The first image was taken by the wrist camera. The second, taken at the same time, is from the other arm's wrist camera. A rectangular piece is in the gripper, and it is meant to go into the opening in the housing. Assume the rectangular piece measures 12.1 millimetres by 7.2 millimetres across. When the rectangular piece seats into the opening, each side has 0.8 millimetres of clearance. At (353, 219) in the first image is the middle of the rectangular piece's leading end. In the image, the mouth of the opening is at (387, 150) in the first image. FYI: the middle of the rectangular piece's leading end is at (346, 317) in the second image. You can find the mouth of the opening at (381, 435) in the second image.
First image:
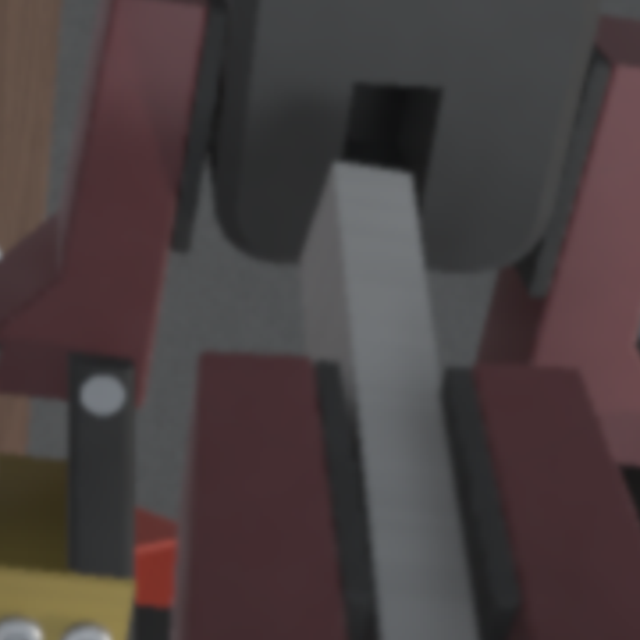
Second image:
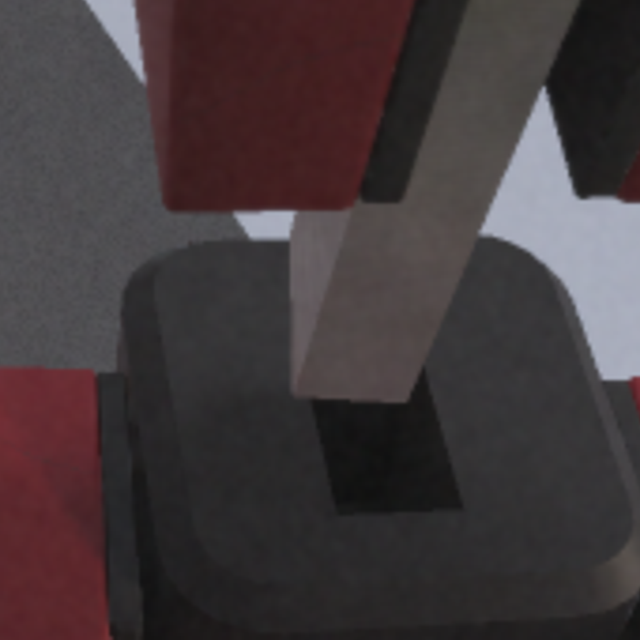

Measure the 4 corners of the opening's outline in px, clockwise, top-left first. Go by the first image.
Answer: (353, 81), (444, 87), (420, 215), (333, 210)
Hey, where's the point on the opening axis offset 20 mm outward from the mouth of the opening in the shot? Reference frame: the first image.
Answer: (417, 252)
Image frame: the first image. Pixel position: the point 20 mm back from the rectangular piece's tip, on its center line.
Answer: (370, 373)
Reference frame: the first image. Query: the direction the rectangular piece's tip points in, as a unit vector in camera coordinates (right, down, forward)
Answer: [-0.01, -0.77, 0.63]
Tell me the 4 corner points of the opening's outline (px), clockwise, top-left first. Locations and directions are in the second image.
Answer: (302, 364), (422, 360), (464, 509), (337, 515)
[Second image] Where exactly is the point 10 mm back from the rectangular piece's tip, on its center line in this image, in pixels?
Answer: (378, 225)
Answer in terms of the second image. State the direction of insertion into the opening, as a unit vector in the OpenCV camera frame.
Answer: [-0.10, 0.60, 0.80]
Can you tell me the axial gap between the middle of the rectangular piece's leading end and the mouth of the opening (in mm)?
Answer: 12.8
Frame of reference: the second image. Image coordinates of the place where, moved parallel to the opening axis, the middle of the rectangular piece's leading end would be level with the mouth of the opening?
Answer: (316, 448)
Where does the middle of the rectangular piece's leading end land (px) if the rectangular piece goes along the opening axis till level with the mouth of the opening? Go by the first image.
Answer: (338, 156)
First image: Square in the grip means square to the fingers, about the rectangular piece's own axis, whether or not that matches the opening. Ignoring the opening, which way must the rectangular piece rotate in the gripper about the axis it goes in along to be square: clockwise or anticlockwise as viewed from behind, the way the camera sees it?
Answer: anticlockwise
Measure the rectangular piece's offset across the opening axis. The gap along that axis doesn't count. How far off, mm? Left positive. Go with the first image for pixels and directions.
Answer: 4.8 mm
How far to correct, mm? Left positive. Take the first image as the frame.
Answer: -4.8 mm
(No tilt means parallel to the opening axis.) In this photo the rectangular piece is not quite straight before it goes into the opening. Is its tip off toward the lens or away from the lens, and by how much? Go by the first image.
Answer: Toward the lens, 11°
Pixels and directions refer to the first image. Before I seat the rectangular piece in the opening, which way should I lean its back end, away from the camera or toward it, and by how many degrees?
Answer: Toward the camera, by 11 degrees.
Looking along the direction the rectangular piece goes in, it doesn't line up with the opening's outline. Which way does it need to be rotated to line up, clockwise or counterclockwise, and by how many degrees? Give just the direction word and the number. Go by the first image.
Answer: counterclockwise 7
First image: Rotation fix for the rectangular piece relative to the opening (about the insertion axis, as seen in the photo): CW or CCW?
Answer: CCW
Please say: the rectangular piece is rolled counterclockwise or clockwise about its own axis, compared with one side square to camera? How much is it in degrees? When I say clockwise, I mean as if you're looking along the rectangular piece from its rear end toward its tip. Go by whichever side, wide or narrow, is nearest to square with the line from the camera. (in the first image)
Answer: 21 degrees clockwise
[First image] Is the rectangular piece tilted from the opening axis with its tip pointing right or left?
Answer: right
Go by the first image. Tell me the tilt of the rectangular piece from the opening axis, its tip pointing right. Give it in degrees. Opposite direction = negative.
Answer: 5
